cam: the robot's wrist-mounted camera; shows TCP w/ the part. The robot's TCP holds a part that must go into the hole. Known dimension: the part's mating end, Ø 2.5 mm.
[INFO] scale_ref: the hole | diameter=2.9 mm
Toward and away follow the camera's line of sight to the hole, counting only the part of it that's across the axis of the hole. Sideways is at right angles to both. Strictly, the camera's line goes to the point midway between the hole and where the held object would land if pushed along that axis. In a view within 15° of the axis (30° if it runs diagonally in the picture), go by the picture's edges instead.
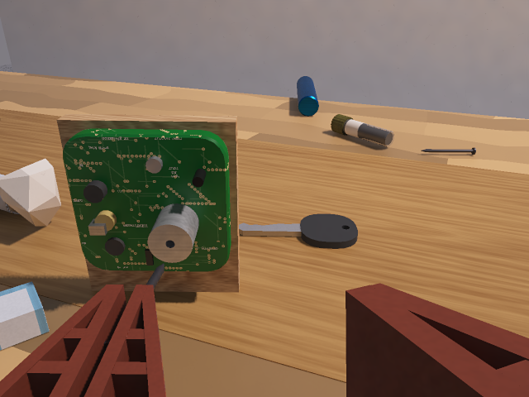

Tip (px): (163, 264)
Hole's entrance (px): (170, 244)
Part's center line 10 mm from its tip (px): (153, 281)
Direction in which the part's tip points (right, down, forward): [0.07, -0.34, 0.94]
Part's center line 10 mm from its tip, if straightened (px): (156, 284)

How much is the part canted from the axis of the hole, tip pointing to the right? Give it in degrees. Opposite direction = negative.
6

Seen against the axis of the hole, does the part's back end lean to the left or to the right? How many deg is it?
6° left

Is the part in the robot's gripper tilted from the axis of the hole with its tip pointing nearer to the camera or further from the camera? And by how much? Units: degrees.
5° further

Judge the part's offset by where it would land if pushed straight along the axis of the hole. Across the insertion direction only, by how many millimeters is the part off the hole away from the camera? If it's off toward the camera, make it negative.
+0.7 mm

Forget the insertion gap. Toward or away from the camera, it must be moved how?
Toward the camera
